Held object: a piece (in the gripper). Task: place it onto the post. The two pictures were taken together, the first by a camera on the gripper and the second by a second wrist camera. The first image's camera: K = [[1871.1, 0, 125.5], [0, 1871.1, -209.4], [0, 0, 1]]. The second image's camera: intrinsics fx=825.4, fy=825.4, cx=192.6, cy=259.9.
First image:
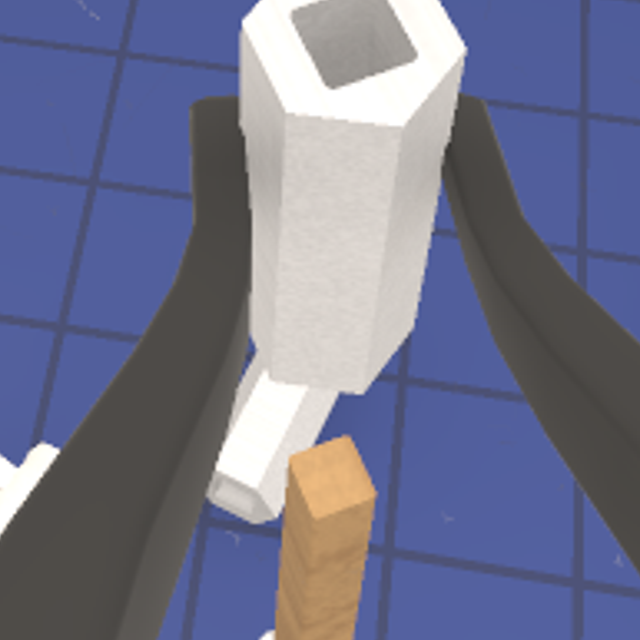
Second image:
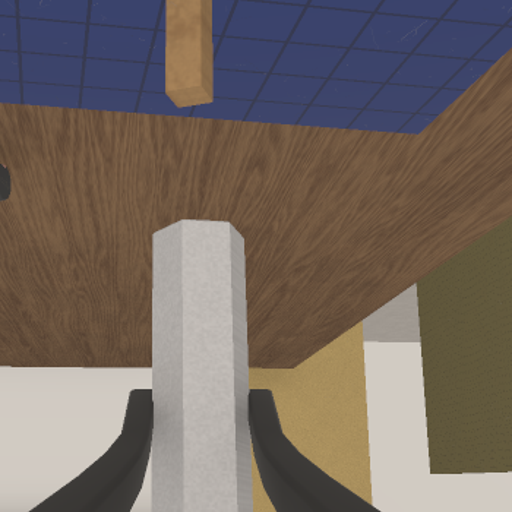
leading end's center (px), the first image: [324, 316]
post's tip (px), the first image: [332, 476]
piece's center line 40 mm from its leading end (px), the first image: [349, 65]
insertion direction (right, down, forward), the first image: [0.03, 0.70, 0.72]
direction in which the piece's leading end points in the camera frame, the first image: [0.04, 0.64, 0.76]
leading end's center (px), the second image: [198, 234]
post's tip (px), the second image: [189, 96]
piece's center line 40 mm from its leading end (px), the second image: [202, 489]
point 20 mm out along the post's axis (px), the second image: [189, 211]
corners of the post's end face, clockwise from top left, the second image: [164, 91], [201, 85], [213, 102], [178, 107]
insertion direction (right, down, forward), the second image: [0.00, -0.97, 0.26]
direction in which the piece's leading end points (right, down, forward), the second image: [-0.01, -0.94, 0.33]
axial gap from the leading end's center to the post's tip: 22.6 mm
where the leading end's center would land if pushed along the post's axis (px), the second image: [198, 107]
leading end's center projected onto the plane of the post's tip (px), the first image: [312, 435]

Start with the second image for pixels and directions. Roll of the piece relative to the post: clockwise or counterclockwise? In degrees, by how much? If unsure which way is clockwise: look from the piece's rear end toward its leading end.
counterclockwise, 1°

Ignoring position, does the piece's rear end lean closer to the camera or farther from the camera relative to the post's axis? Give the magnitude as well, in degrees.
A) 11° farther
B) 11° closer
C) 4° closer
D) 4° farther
C

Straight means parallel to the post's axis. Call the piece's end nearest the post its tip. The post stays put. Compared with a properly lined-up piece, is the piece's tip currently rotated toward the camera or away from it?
The tip is rotated 4° away from the camera.

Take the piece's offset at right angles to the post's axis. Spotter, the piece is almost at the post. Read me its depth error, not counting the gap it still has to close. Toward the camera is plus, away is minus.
-3.9 mm

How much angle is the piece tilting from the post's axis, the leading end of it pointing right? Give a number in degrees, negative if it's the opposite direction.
-1
